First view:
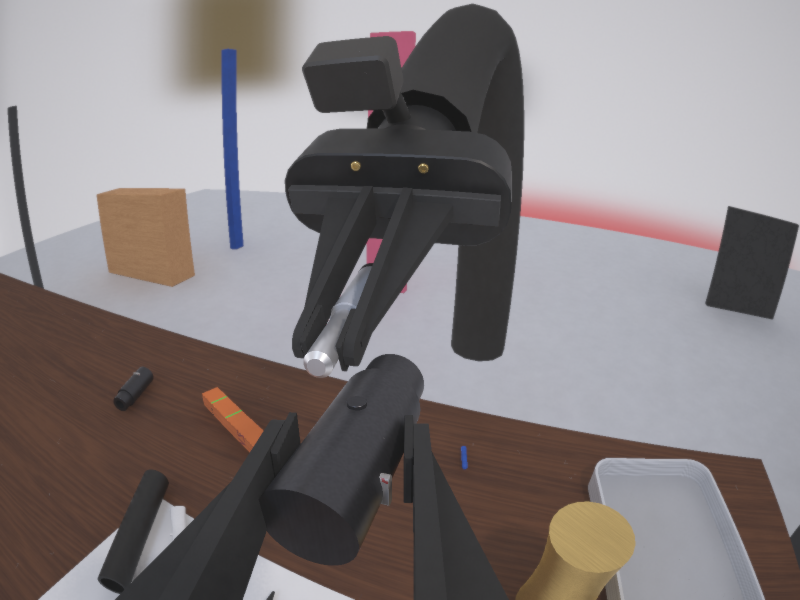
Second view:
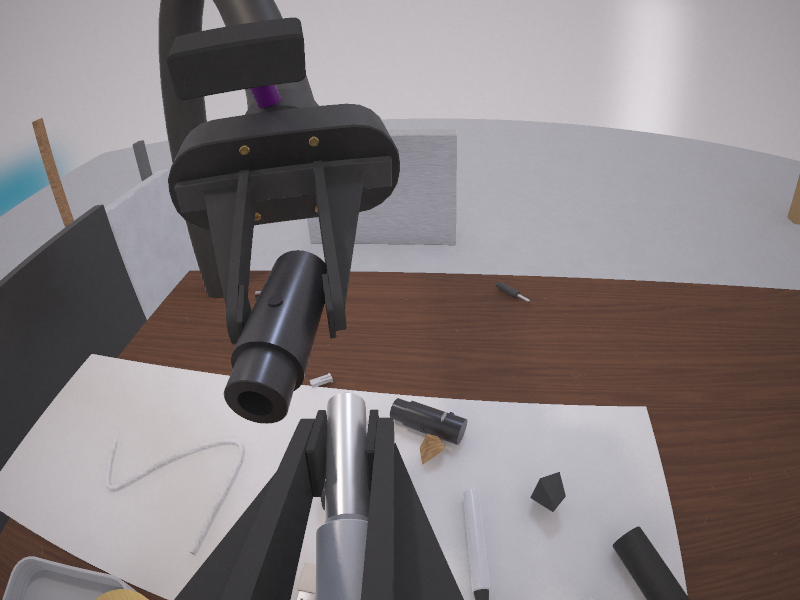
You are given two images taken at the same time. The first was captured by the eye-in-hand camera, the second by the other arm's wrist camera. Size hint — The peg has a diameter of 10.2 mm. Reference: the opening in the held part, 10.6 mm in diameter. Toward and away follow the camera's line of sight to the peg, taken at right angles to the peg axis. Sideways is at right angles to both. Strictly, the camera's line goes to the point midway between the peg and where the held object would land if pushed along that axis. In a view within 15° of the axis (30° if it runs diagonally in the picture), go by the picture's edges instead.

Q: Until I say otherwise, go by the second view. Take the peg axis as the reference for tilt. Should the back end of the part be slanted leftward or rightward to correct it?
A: It should be slanted leftward.
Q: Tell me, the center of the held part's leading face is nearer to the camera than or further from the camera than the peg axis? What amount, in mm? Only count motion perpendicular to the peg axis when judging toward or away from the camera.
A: Further, 7.1 mm
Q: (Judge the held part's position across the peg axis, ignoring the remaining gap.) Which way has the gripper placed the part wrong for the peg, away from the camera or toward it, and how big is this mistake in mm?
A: Away from the camera, 7.1 mm.
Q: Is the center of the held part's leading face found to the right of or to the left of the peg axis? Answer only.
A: Left
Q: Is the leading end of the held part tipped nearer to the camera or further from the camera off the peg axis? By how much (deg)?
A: Further, 3°
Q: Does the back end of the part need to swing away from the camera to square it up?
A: Yes
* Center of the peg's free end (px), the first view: [316, 367]
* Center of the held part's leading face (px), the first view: [394, 380]
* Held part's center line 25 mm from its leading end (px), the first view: [367, 427]
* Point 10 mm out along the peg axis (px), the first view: [306, 383]
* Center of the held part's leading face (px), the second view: [255, 403]
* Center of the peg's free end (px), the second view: [346, 400]
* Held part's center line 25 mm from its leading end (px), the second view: [276, 343]
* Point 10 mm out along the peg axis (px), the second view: [346, 373]
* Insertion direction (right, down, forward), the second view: [0.08, 0.60, -0.80]
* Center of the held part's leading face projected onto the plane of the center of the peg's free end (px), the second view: [254, 407]
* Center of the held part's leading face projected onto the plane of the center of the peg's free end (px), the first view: [395, 378]
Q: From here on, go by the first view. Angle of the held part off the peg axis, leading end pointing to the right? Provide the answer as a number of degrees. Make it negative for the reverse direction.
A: +8
